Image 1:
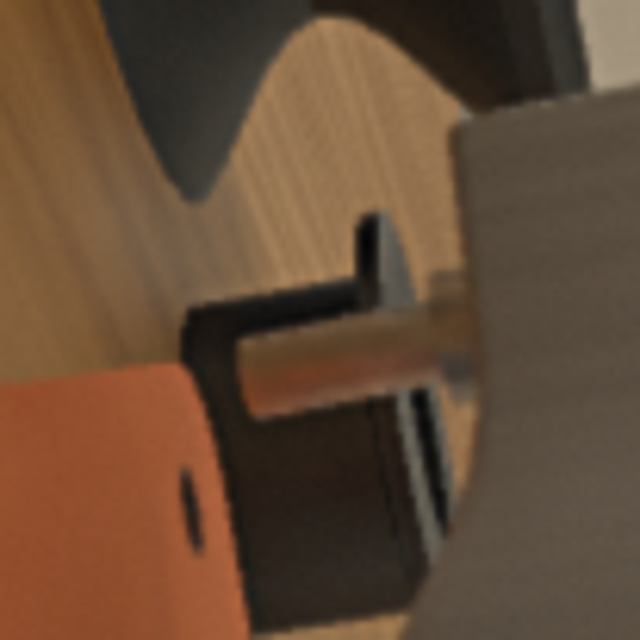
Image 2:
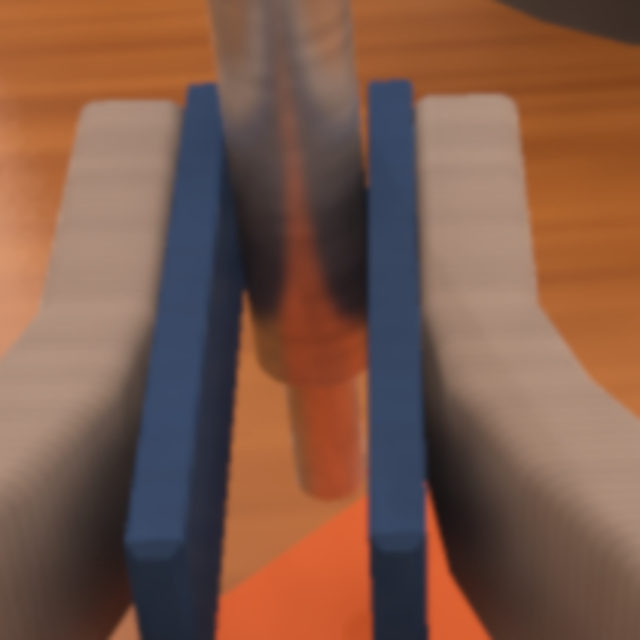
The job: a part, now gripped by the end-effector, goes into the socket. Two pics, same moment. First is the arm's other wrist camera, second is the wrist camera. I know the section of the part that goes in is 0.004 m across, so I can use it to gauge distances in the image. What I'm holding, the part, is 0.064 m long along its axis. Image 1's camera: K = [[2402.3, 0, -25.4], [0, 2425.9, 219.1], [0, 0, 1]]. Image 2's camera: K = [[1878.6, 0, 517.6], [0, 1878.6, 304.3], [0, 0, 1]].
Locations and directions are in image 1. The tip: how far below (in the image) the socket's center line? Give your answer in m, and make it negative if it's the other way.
-0.0062
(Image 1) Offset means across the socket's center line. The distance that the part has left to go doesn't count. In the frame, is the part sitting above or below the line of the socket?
Above
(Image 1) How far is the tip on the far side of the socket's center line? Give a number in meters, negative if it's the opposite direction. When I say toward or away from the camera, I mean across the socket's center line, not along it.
-0.0069
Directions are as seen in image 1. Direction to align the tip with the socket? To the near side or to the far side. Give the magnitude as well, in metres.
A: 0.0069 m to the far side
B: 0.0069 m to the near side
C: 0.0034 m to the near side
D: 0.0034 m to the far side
A
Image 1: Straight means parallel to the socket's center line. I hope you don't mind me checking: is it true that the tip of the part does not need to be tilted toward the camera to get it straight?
No
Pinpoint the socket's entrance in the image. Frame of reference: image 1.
x=191, y=511
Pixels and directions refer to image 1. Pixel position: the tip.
x=248, y=379
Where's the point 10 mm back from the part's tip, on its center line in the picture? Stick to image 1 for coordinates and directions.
x=445, y=339
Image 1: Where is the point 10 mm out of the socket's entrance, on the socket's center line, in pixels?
x=377, y=481
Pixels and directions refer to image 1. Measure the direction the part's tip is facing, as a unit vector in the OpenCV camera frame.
[-0.94, 0.21, 0.28]
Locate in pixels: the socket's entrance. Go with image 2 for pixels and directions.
x=493, y=536
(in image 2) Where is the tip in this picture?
x=331, y=476
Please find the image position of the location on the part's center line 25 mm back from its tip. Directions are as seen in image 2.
x=290, y=109
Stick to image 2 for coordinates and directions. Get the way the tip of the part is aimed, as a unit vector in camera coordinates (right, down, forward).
[0.02, 0.77, 0.64]
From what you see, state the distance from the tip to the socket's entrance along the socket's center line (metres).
0.0054 m
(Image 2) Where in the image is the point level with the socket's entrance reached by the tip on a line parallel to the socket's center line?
x=335, y=542
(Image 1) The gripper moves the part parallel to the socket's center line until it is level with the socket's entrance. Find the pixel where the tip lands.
x=145, y=397
